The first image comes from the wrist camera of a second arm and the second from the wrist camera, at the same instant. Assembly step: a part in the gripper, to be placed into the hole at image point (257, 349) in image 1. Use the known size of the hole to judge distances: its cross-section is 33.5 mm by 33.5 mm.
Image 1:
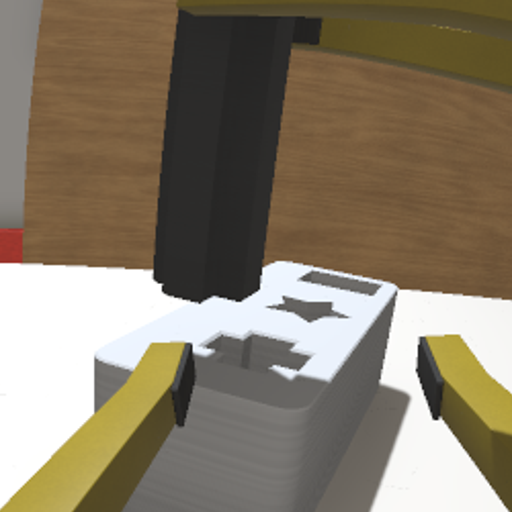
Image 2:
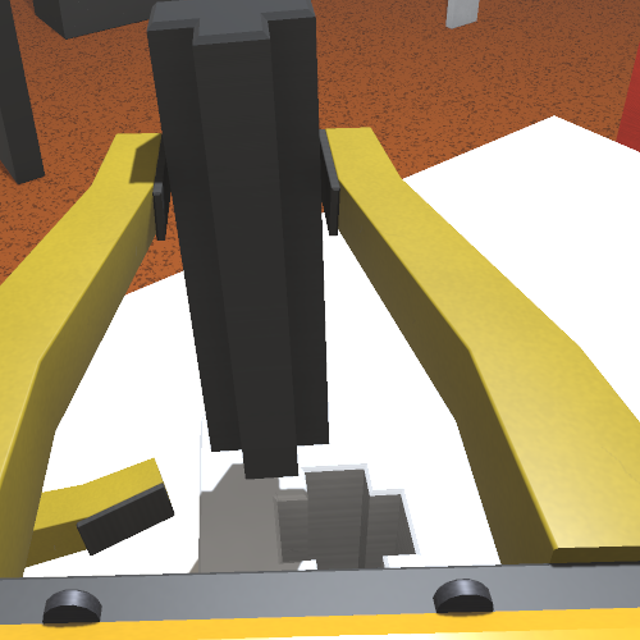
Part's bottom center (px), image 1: [205, 288]
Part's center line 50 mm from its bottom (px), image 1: [223, 119]
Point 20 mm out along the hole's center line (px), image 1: [264, 291]
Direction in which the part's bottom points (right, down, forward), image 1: [-0.13, 0.91, 0.39]
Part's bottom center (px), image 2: [269, 429]
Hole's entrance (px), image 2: [344, 524]
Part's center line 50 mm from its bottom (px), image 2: [255, 280]
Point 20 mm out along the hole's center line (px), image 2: [346, 474]
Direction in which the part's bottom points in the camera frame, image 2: [0.08, 0.86, 0.50]
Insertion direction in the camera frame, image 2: [0.05, 0.87, 0.49]
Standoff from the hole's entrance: 22.5 mm
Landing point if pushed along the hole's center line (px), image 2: [271, 485]
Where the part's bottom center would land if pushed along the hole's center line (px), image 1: [199, 357]
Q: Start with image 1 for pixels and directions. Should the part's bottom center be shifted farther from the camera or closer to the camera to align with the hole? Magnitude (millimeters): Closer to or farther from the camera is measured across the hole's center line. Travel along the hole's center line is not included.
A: Farther, 12.2 mm
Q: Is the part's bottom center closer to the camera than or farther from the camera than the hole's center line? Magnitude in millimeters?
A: Closer, 12.2 mm
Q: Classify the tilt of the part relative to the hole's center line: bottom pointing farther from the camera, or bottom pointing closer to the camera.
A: Farther
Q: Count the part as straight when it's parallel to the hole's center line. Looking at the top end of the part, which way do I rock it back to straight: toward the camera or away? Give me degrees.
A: Away from the camera, 2.3°
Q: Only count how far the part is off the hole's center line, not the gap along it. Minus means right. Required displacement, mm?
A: -18.2 mm
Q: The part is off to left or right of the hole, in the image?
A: Left
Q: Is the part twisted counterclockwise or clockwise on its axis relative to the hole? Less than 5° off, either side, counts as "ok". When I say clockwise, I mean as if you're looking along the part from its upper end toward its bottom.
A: ok
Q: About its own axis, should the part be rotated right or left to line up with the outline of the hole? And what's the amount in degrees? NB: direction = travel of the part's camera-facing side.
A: Right, 1.0°
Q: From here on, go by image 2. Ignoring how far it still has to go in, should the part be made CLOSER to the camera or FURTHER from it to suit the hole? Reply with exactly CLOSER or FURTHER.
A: CLOSER
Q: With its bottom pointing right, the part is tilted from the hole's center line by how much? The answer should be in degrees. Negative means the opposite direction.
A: 2.2
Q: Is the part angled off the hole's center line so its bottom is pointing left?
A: No
